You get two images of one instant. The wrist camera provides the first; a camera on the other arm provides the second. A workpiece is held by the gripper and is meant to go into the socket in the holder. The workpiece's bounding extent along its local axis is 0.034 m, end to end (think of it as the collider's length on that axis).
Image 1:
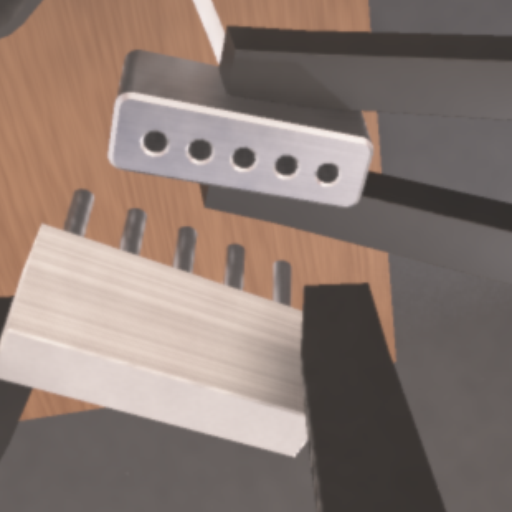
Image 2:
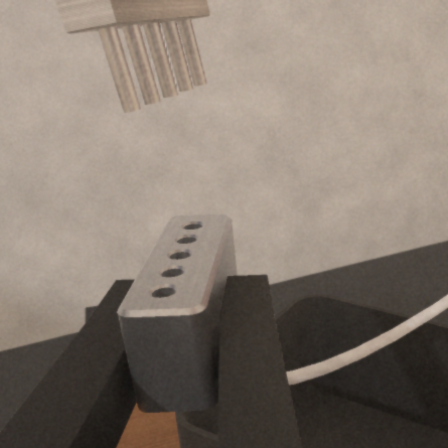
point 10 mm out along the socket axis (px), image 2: (173, 208)
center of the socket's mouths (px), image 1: (244, 159)
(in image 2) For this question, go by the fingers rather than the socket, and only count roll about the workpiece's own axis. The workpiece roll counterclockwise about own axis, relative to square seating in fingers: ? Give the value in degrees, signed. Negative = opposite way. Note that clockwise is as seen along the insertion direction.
-29
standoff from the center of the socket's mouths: 30.3 mm
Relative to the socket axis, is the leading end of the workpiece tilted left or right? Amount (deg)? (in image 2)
8° right
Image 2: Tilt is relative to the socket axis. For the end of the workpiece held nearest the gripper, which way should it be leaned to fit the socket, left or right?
right
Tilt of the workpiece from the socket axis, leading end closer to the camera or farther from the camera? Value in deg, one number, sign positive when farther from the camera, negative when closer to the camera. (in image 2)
-4
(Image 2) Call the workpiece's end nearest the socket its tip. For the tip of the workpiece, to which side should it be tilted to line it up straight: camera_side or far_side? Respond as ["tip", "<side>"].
["tip", "far_side"]
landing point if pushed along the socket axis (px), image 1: (190, 147)
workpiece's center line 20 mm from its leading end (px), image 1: (174, 325)
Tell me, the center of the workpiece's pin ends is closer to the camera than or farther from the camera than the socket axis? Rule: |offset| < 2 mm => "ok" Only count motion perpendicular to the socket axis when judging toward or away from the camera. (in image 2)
farther
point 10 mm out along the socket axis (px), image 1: (245, 185)
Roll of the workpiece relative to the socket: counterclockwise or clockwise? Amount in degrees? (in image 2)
12° clockwise
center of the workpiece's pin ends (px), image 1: (186, 233)
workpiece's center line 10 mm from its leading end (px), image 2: (155, 42)
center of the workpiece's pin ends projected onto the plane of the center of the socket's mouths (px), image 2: (189, 235)
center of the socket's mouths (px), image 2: (179, 254)
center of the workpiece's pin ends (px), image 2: (170, 96)
